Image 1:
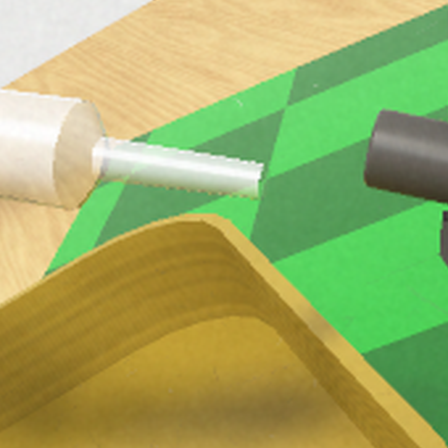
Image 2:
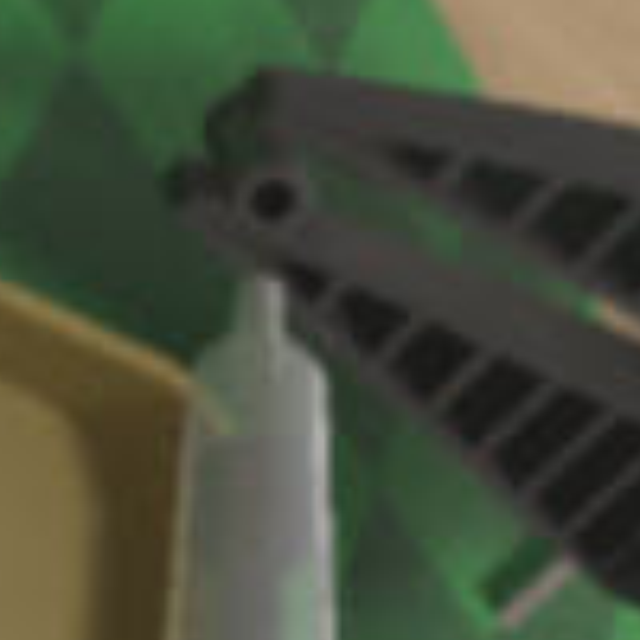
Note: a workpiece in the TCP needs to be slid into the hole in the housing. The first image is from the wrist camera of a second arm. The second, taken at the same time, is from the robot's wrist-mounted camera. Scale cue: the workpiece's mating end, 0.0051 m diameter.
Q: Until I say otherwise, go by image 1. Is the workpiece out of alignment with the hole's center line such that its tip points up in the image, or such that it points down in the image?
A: Up
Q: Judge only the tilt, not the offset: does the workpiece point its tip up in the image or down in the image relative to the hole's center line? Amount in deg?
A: Up, 4 degrees
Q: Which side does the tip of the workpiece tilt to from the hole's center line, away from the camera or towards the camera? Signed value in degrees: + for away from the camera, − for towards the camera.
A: -6
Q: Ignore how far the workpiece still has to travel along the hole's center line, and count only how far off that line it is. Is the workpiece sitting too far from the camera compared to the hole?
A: No
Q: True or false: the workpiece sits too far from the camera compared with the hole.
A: False
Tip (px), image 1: (264, 182)
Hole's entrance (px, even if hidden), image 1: (373, 147)
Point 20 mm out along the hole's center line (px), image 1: (207, 112)
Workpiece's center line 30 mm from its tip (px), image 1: (36, 149)
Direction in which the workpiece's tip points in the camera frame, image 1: [0.97, 0.15, -0.21]
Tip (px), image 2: (259, 291)
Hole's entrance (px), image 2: (272, 201)
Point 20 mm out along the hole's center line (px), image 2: (296, 274)
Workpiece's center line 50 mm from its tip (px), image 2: (252, 530)
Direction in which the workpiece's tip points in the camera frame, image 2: [0.01, -0.64, 0.77]
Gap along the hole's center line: 1.13 cm
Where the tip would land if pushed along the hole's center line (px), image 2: (248, 250)
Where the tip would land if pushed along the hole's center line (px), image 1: (359, 203)
